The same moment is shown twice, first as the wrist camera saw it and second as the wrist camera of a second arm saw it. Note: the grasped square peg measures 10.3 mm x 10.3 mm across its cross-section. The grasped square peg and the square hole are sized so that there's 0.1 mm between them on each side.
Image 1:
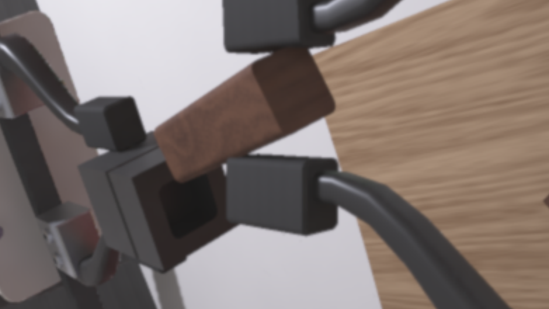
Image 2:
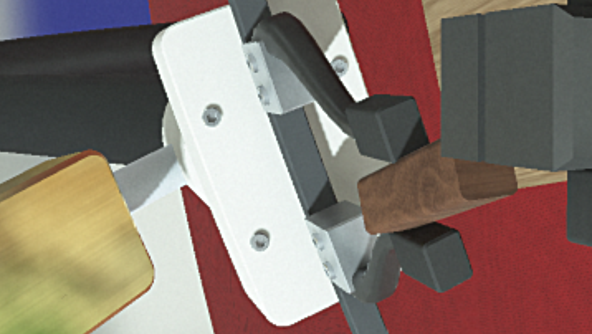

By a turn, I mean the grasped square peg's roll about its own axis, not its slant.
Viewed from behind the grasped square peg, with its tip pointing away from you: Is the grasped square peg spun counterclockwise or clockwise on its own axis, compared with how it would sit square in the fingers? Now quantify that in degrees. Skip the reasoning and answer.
counterclockwise, 19 degrees

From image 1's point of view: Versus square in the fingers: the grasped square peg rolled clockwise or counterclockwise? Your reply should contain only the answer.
counterclockwise

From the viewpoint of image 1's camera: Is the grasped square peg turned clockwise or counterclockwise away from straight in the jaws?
counterclockwise

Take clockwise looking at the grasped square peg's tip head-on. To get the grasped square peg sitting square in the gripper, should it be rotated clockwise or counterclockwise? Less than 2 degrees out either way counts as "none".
counterclockwise
